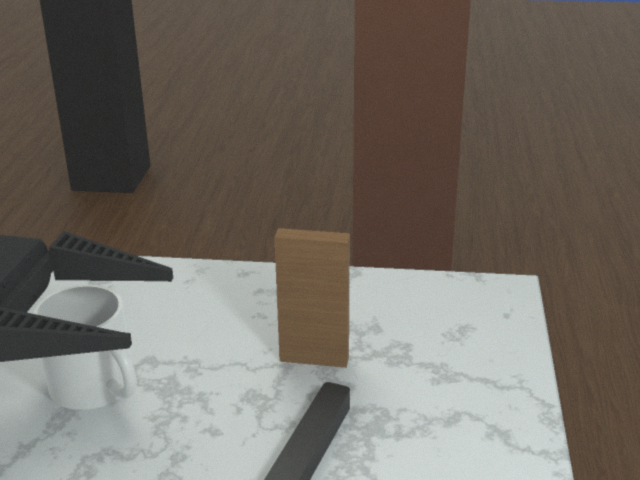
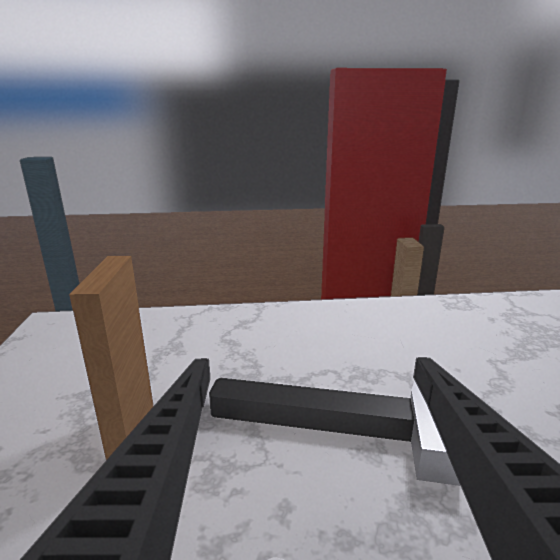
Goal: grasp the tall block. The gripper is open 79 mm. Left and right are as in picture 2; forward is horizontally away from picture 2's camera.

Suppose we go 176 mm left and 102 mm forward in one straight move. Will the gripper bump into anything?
Yes.
